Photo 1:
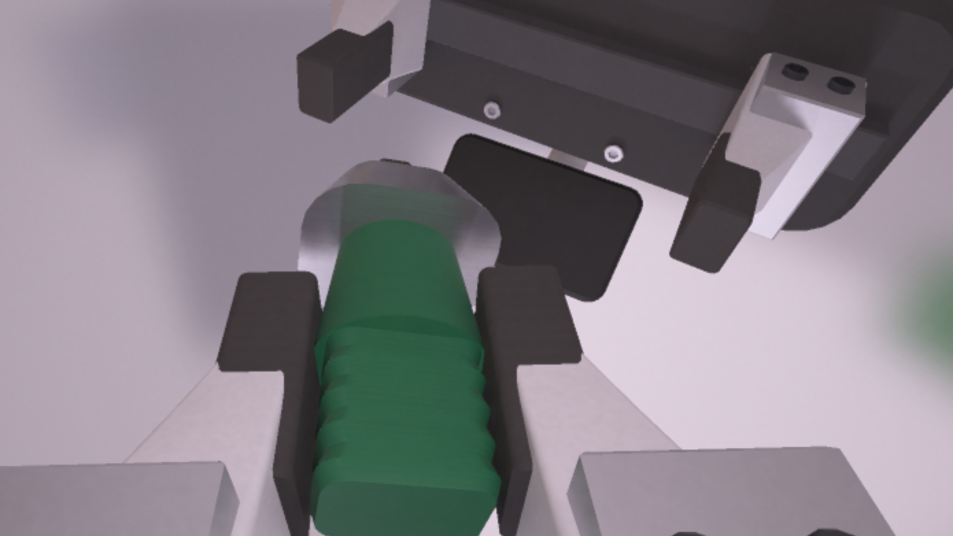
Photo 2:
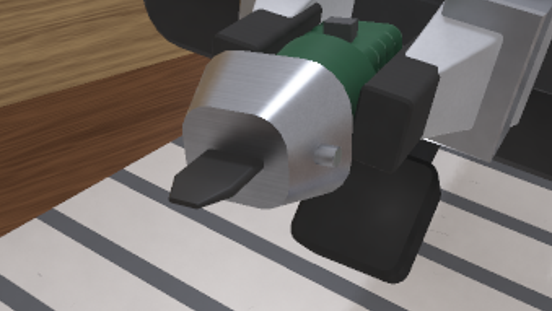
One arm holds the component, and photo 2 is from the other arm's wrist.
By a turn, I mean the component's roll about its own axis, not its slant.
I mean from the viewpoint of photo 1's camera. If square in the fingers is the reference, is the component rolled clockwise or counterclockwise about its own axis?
Clockwise
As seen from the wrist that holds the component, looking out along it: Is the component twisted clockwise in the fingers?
Yes
